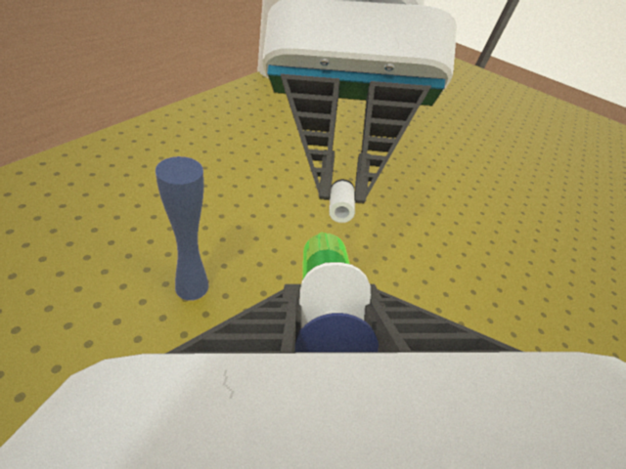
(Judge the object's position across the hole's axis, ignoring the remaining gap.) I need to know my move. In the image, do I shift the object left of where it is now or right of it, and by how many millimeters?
Right of it, 9.5 mm

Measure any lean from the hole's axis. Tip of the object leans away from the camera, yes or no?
Yes

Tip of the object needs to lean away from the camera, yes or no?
No

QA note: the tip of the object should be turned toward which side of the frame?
Right

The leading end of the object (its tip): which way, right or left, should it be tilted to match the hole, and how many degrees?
Right, 5°

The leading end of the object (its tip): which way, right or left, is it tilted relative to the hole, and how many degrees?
Left, 5°

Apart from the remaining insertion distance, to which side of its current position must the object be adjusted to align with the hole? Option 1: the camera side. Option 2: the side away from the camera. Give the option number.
1

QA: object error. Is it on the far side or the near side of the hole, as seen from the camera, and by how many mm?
Far side, 9.5 mm
